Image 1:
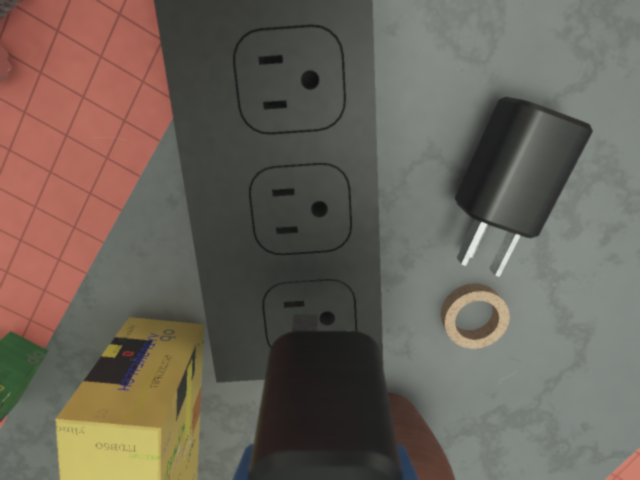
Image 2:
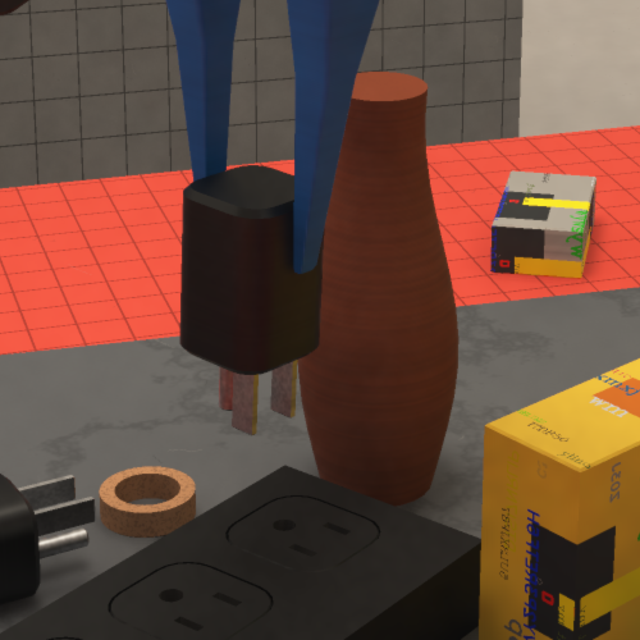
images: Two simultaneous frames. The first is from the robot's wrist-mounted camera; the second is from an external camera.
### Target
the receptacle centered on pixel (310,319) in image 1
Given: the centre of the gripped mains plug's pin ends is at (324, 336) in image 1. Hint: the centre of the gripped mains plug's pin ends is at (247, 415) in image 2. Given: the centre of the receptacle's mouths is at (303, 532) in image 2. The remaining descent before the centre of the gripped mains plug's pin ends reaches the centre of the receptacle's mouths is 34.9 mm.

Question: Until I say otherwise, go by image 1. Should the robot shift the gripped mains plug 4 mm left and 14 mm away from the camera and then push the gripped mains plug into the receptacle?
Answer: Not yet. Tilt the gripped mains plug's rear end 2° toward the camera, pivoting on its tip. Twist it 3° counterclockwise, as seen from its rear end. Then make that move, and guide it straight in.
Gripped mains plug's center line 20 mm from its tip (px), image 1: (325, 383)
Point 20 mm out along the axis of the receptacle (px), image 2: (302, 457)
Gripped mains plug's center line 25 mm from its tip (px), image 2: (250, 314)
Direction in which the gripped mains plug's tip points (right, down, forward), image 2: [-0.06, 0.94, 0.32]
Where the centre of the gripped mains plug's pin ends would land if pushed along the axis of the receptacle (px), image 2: (249, 549)
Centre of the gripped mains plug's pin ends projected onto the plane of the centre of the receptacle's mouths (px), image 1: (322, 283)
